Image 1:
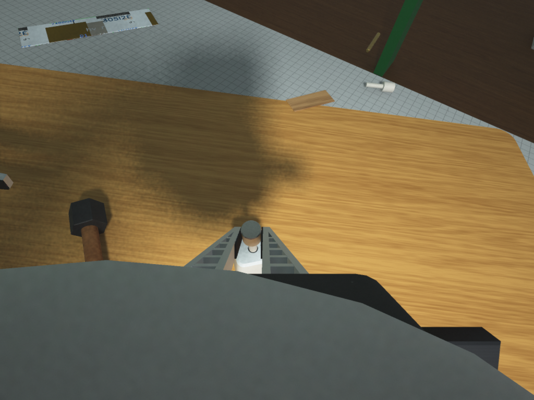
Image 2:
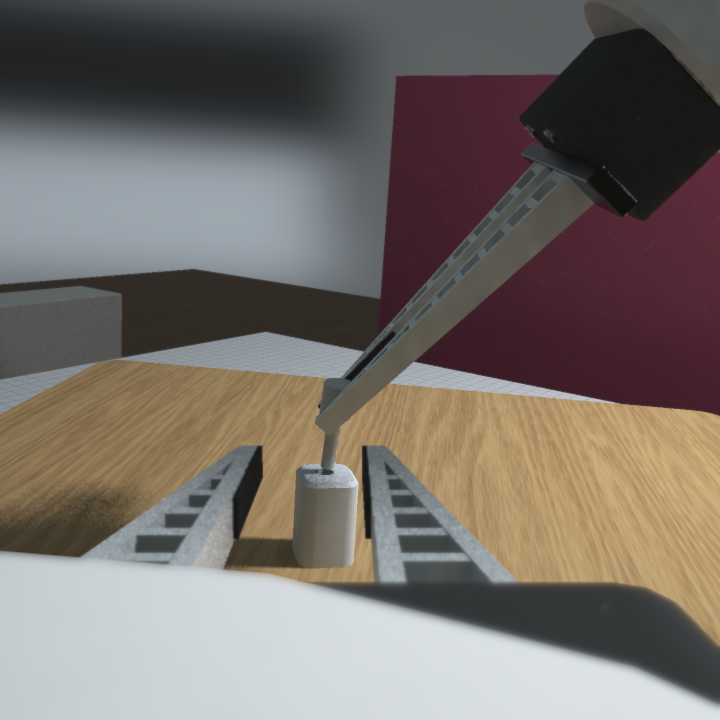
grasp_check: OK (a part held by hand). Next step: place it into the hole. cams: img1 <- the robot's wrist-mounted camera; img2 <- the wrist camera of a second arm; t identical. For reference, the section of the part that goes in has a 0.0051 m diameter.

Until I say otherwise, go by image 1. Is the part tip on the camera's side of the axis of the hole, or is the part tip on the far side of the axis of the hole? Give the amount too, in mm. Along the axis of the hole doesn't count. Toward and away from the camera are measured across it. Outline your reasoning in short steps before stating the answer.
Image 1: tip at [253, 248], hole at [252, 248]
Image 2: tip at [327, 466], hole at [324, 471]
Let g be the gap along the axis, d the offset away from image 1's camera, and s the offset to the right in image 1
s ≈ 0.1 mm
In image 1 it looks -0.1 mm out along the axis: 0.39 g + 0.92 d = -0.1
In image 2 it looks 1.9 mm out along the axis: 0.94 g + 0.04 d + 0.34 s = 1.9
Solving: g = 2.0 mm, d = -1.0 mm
=> 1.0 mm to the camera's side
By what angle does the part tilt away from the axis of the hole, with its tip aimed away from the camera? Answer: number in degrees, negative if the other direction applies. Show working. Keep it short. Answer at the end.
If it were straight, the part would be seen about 23° from end-on
It's seen about 19° from end-on
Its rear end leans 23 - 19 = 4° towards the camera, so its tip points away from the camera
=> 4
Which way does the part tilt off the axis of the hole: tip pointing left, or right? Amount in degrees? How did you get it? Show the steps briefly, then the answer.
Tip at [253, 248]
30 mm back along its center line: [251, 230]
If it were straight, that would be at [255, 226]
The difference has a component of 4.1 px left
At about 1.8 px/mm, that's 4.1 / 1.8 = 2.3 mm
Its rear end leans asin(2.3 / 30) = 4° that way, so its tip points right
=> 4 degrees right
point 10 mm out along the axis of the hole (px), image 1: [253, 241]
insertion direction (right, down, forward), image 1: [-0.08, 0.54, 0.84]
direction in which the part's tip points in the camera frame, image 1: [0.00, 0.47, 0.88]
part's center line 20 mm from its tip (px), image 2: [335, 415]
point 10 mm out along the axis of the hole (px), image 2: [326, 445]
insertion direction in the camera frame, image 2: [-0.06, 0.97, 0.22]
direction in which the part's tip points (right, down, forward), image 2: [-0.14, 0.94, 0.30]
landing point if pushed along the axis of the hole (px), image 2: [327, 471]
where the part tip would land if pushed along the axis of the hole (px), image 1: [252, 249]
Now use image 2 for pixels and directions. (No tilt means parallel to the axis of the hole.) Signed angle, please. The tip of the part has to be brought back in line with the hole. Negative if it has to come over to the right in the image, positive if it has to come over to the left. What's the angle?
-4°
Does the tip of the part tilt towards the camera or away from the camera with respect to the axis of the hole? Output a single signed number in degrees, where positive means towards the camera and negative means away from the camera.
-5
